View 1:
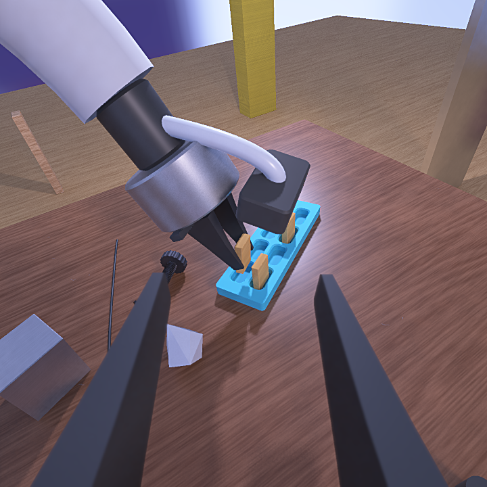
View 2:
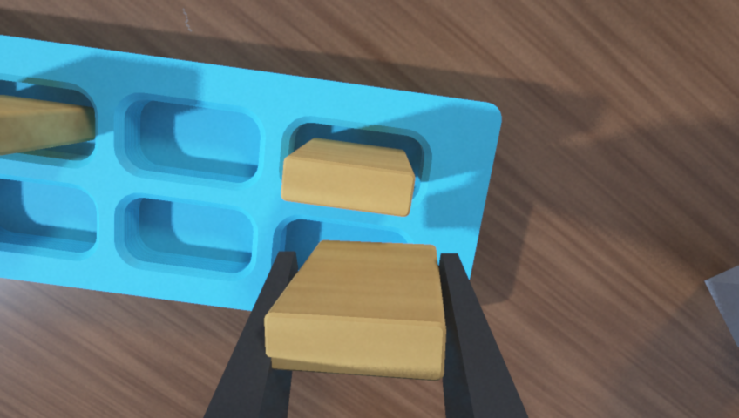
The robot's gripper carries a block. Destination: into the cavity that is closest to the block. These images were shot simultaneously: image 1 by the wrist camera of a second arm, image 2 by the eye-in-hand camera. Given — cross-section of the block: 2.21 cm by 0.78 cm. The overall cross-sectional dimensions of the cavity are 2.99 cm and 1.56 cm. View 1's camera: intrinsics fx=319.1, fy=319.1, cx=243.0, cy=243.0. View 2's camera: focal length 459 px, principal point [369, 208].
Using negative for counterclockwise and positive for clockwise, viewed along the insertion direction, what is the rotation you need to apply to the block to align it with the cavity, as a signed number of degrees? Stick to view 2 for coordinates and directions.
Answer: +7°

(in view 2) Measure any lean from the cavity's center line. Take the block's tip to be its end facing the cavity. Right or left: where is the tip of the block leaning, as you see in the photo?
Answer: right

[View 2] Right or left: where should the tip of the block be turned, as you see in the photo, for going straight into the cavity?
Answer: left

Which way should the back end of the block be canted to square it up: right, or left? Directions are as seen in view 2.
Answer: It should be canted right.

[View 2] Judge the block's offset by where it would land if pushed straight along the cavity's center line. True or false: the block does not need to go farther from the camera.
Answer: False

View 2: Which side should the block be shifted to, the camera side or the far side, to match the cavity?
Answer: The far side, 7.0 mm.

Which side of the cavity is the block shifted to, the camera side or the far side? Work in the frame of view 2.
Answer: The camera side, 7.0 mm.

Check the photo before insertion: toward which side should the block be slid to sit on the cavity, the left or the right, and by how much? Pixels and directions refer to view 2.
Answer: The left, 7.0 mm
